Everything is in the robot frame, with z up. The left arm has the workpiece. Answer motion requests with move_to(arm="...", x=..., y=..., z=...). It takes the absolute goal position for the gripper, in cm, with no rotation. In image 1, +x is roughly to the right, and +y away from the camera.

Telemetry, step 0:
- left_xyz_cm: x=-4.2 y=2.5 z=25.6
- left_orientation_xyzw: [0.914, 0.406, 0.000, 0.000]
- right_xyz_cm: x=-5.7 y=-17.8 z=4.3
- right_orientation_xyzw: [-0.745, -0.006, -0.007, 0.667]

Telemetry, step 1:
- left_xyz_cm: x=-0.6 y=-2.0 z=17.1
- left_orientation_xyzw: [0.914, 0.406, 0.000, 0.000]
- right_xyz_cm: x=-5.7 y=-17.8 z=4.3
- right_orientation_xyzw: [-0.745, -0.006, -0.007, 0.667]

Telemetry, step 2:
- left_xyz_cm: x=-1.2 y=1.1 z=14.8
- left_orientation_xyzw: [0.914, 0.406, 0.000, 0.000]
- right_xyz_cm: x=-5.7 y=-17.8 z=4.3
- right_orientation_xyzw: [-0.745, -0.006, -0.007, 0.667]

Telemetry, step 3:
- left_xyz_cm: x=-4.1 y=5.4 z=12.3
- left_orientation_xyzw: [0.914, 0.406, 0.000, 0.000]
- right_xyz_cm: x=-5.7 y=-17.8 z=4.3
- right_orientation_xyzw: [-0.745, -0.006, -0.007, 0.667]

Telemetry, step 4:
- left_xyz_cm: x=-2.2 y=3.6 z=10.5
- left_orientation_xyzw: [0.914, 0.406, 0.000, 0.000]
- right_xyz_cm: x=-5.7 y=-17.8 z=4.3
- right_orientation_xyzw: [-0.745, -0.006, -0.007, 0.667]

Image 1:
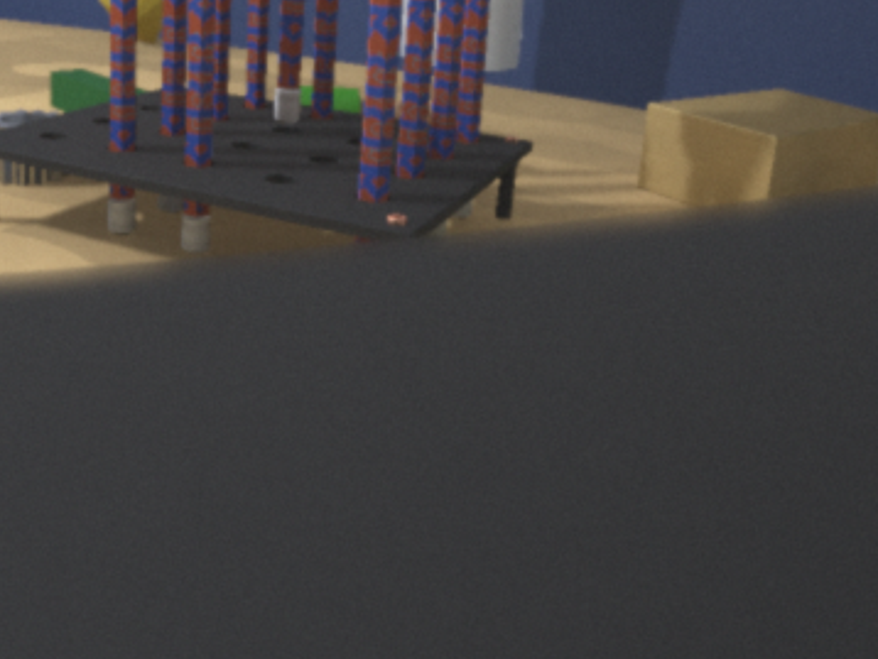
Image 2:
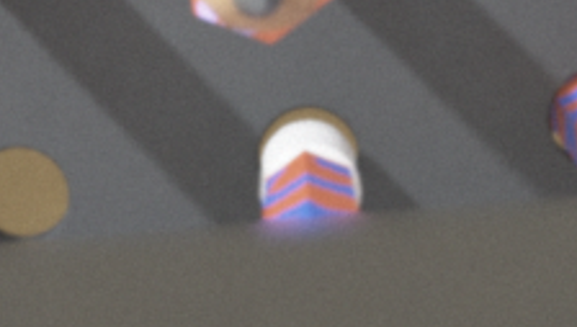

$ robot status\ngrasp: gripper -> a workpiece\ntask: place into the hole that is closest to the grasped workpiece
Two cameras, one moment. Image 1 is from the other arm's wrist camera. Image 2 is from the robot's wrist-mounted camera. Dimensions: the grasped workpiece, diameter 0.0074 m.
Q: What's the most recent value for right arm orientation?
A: [-0.745, -0.006, -0.007, 0.667]
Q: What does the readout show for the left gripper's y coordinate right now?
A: 3.6
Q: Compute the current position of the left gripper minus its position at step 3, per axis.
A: x=1.9 y=-1.8 z=-1.8
